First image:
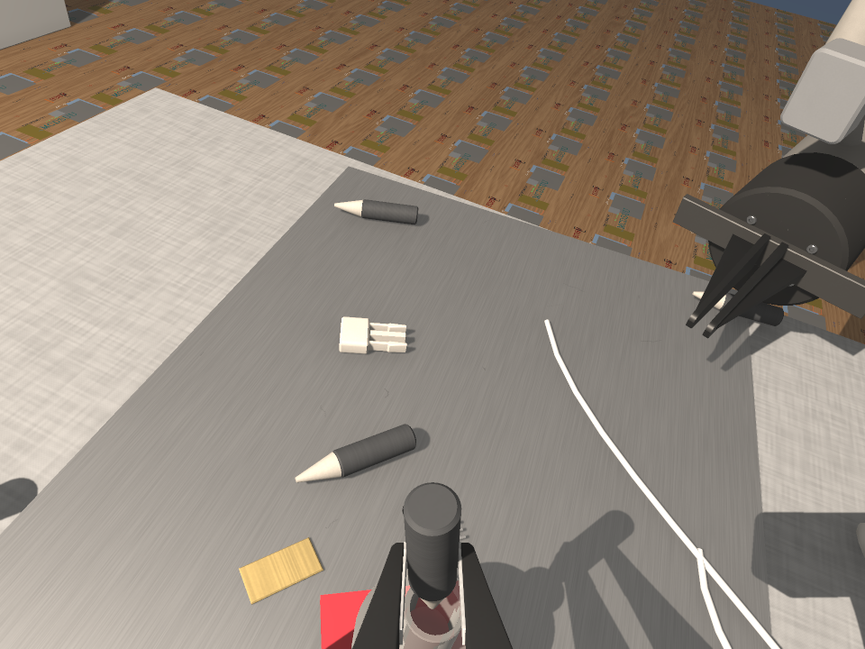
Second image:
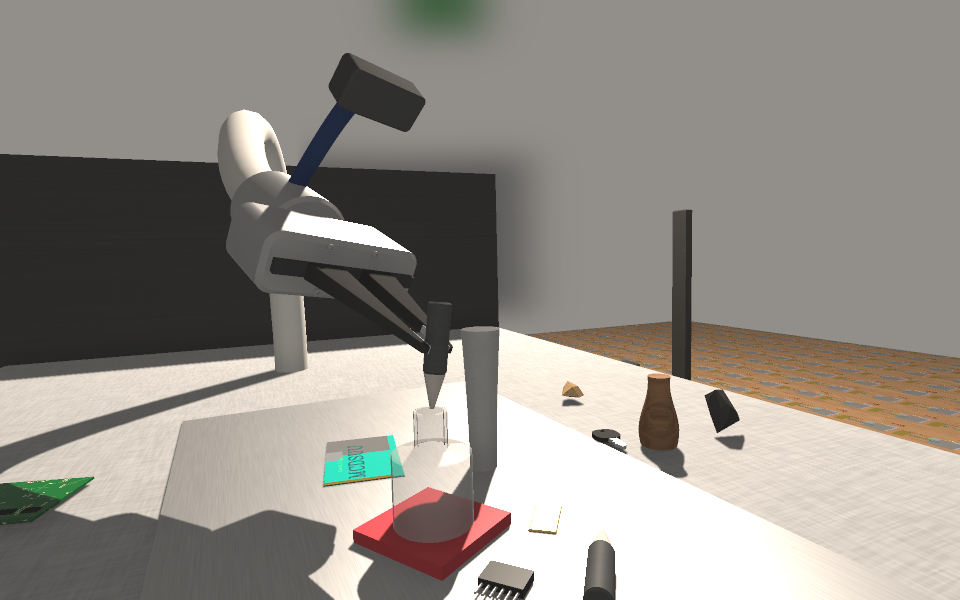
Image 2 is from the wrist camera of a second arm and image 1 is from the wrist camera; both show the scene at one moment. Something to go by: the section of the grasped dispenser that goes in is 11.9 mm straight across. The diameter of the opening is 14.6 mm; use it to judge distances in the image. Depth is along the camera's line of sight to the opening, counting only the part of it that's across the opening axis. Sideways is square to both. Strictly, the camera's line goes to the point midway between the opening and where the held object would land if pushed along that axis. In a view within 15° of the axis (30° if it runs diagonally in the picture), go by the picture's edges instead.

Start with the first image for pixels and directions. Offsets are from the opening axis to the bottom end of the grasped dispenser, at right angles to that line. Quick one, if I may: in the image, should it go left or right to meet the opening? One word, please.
right
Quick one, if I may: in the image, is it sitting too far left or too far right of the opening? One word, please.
left
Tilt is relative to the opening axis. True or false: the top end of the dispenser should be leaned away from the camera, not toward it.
True
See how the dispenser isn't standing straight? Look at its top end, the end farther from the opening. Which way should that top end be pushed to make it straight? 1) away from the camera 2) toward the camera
1
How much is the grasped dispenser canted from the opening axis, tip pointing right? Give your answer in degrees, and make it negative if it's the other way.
8
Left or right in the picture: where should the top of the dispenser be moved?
Right
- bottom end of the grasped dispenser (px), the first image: [432, 604]
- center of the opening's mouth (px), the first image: [434, 608]
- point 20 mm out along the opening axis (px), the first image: [446, 579]
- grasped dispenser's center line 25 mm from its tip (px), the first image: [432, 568]
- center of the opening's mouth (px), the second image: [430, 410]
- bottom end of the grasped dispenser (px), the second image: [431, 408]
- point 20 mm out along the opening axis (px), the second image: [428, 373]
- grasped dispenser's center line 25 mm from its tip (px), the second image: [435, 362]
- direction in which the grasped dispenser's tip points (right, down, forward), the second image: [-0.07, 1.00, -0.03]
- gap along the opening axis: 1 mm
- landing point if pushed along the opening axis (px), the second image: [431, 410]
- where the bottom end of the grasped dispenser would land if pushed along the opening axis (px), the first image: [432, 606]
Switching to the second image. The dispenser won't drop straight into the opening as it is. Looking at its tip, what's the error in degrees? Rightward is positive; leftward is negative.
-6°
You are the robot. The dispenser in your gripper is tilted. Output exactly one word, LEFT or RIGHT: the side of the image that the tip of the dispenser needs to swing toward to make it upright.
RIGHT
